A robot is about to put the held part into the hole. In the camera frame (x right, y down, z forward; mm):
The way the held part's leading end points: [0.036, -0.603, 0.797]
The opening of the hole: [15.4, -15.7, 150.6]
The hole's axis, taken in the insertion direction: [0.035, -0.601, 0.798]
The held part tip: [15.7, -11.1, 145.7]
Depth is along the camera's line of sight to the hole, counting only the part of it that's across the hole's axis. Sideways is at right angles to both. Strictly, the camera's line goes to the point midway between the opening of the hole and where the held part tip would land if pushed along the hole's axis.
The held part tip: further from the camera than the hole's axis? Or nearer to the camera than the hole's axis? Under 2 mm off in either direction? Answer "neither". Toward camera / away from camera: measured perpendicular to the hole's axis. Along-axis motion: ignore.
neither
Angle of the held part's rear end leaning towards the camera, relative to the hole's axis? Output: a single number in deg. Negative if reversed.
0
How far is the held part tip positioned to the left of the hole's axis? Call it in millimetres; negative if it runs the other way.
-0.4
